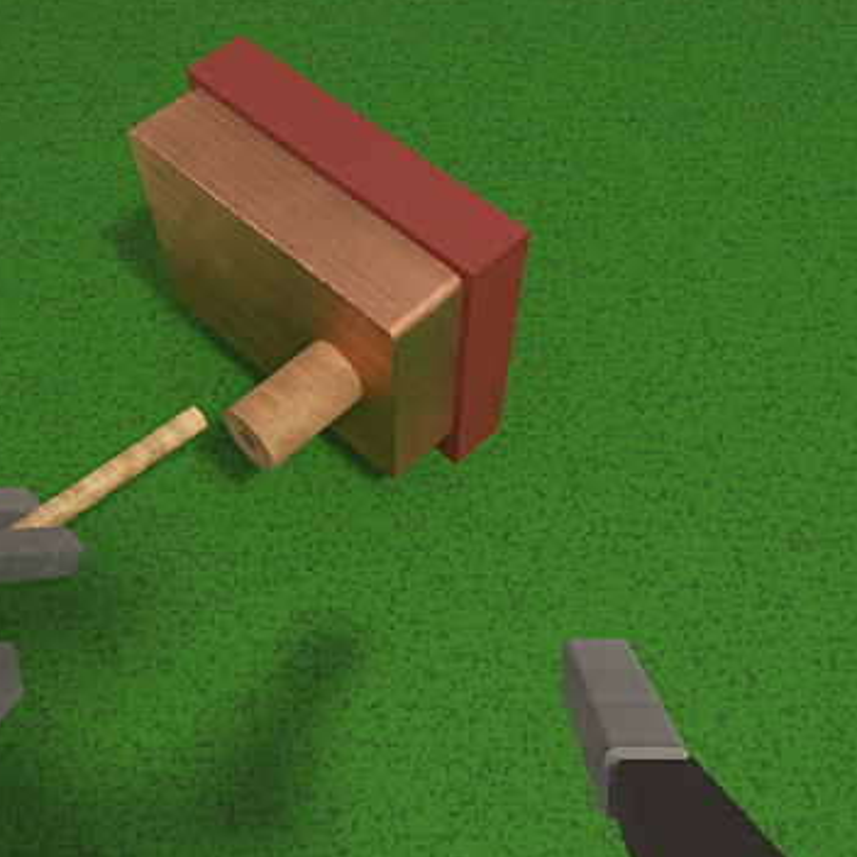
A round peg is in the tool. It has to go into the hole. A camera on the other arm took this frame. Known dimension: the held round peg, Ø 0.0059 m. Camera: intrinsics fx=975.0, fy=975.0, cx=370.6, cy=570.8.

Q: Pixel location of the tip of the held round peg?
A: [198, 417]

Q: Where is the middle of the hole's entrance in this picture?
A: [248, 441]

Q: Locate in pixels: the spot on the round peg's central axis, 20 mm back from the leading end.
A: [128, 464]

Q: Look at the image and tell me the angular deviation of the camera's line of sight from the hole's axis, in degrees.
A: 73

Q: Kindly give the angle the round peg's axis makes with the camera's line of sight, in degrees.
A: 73

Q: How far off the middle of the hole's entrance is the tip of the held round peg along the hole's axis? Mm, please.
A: 2 mm

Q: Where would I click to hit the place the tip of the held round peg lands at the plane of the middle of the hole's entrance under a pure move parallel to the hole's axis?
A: [205, 412]

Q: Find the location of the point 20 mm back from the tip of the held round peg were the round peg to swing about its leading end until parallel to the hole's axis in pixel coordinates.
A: [131, 469]

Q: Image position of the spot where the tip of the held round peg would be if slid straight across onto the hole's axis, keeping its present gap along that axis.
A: [242, 446]

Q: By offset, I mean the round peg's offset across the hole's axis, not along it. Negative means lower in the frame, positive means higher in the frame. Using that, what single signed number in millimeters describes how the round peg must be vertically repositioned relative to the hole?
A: -11 mm

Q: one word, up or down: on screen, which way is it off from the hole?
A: up

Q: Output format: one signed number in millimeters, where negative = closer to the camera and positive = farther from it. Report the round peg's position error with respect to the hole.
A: 13

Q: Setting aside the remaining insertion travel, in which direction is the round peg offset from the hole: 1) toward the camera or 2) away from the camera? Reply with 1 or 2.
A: 2

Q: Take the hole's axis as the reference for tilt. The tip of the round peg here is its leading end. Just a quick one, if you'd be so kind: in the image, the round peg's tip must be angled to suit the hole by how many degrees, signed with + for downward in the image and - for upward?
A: -4°

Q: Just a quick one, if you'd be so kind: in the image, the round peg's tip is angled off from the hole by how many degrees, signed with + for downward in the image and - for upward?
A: +4°
